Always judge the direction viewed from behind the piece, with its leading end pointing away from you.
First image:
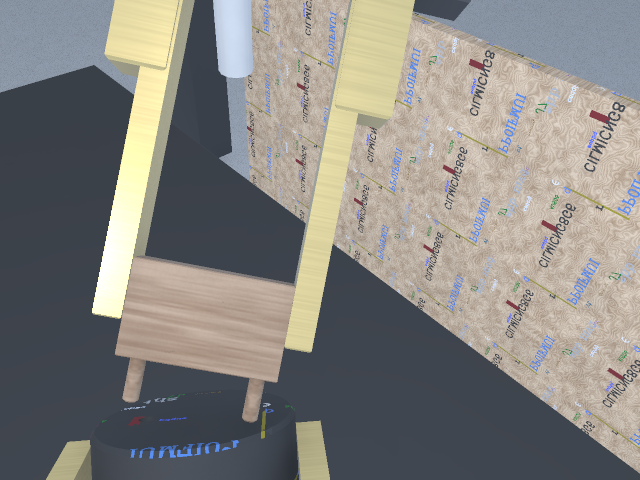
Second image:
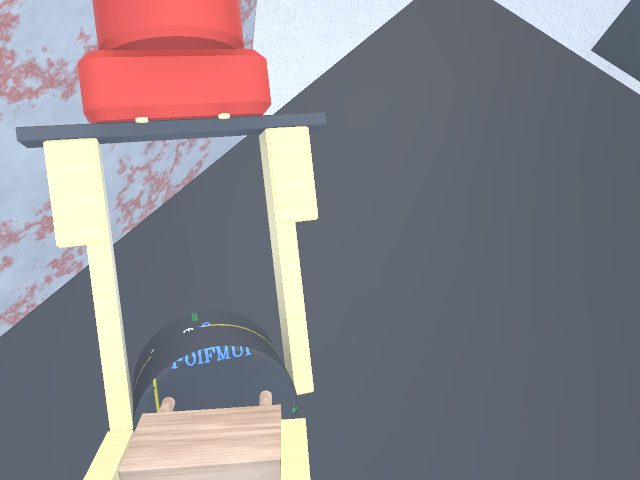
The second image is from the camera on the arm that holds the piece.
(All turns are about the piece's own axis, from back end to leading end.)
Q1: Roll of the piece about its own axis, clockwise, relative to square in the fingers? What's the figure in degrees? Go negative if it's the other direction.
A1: 0.0
